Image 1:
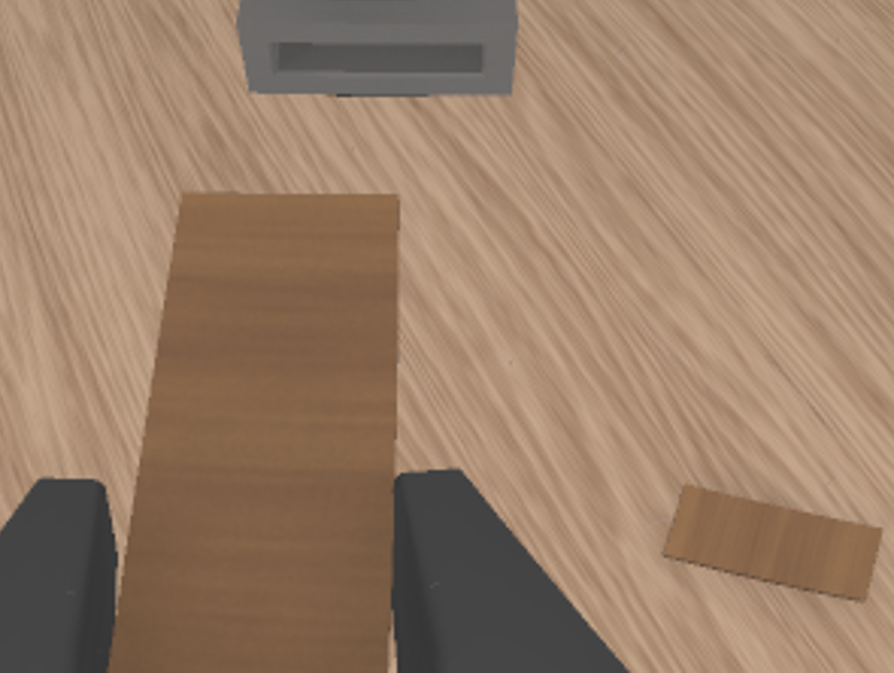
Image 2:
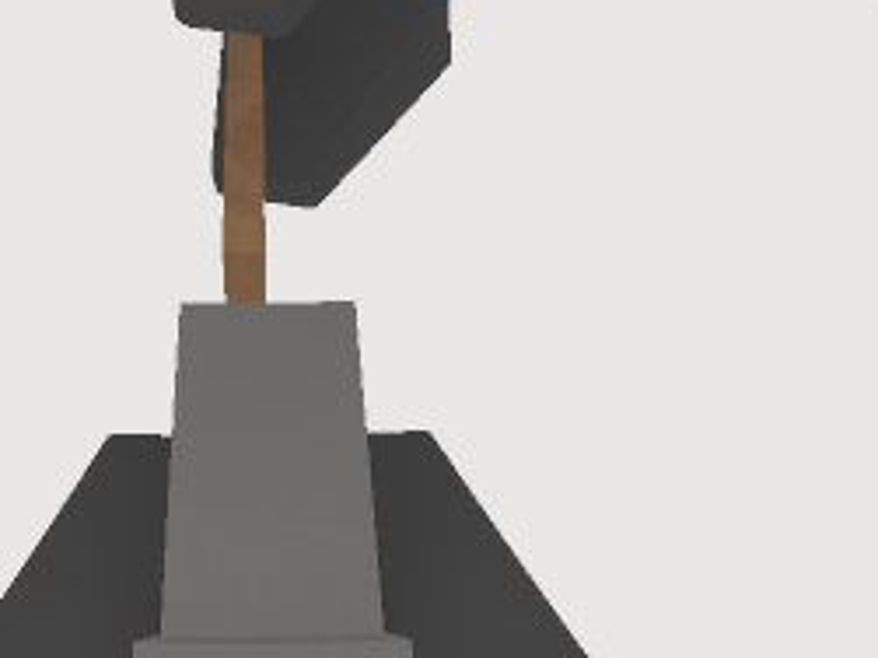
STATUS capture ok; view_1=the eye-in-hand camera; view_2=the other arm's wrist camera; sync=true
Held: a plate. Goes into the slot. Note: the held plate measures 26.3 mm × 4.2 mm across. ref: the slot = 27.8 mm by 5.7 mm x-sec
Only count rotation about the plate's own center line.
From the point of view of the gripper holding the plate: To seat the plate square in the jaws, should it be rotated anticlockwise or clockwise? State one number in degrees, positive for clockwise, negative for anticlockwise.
+6.1
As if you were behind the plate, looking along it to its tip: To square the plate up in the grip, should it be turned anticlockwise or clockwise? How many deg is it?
Clockwise, 6.1°
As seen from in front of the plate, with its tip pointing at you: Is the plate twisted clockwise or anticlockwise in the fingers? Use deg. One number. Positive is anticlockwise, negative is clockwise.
-6.1
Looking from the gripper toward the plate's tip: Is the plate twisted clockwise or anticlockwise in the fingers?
Anticlockwise
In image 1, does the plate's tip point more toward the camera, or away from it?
Away
